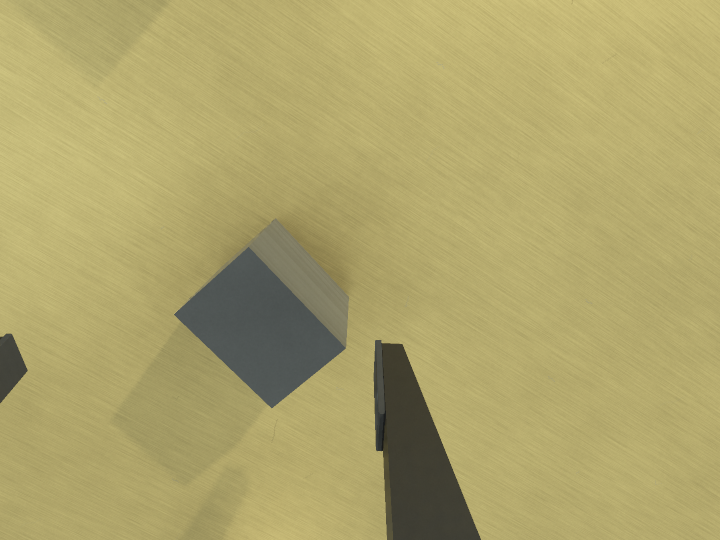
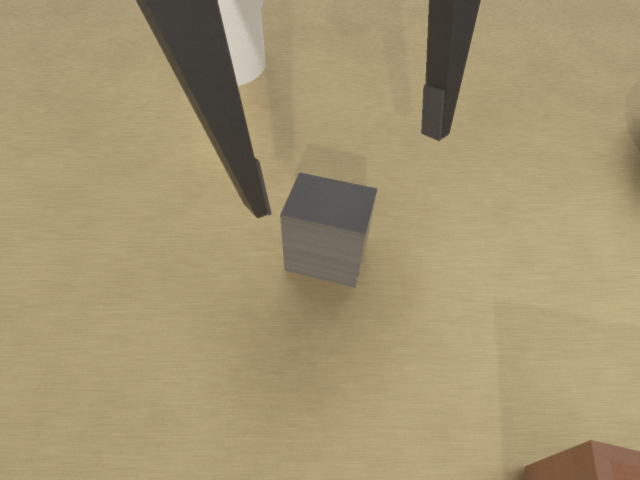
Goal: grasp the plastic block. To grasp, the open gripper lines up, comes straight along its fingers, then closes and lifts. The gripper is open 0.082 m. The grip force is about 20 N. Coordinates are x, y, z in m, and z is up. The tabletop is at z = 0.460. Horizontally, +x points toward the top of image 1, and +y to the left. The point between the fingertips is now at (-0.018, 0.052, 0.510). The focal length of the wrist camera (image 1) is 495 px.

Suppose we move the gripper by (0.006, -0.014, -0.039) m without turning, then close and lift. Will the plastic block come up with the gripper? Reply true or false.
true

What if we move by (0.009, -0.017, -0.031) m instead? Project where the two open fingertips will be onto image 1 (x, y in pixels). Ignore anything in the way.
(145, 276) and (429, 281)

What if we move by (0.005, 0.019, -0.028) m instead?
(15, 291) and (305, 296)

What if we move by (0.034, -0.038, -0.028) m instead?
(207, 191) and (511, 197)

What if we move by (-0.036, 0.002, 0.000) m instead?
(38, 484) and (363, 488)
